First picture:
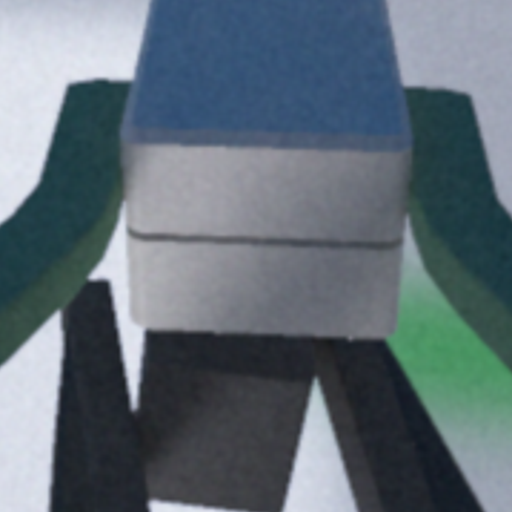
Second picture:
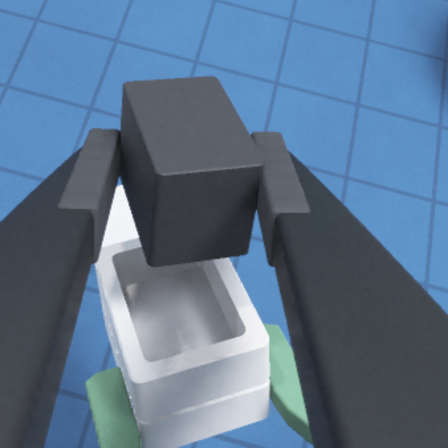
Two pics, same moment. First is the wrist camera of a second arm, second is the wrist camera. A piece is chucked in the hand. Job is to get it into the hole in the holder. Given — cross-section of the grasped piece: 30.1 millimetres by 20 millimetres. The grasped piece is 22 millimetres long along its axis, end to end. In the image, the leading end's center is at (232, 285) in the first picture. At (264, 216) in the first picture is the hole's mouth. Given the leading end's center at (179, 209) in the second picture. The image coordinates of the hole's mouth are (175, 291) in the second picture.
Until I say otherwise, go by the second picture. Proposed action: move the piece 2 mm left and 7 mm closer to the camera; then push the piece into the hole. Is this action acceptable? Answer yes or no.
No. Swing the piece's back end 9° left, pivoting on its leading end. Then make that move, and push it straight in.

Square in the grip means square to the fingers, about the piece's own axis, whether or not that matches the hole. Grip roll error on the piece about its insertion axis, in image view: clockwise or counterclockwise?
counterclockwise

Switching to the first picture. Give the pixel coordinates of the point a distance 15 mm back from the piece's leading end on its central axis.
(215, 375)

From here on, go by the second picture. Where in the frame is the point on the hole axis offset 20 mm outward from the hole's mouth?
(167, 218)

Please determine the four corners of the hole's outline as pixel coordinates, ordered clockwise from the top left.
(110, 254), (199, 231), (248, 333), (145, 364)

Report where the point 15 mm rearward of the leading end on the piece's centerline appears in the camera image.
(186, 150)

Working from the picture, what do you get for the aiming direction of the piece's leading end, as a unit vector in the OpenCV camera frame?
[-0.10, 0.84, 0.54]

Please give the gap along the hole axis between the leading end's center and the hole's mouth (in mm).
16

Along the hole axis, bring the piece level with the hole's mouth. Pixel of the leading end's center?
(184, 266)

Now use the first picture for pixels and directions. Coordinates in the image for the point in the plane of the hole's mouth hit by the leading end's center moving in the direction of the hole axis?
(232, 182)

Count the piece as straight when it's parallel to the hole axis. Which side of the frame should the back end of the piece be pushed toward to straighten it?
Right

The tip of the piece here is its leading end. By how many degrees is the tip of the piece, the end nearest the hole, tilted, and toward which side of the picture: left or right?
8° to the right

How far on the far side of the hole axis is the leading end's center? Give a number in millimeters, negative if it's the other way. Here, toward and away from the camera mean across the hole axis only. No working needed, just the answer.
6

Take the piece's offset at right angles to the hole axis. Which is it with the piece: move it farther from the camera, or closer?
Move it closer to the camera, 6 mm.
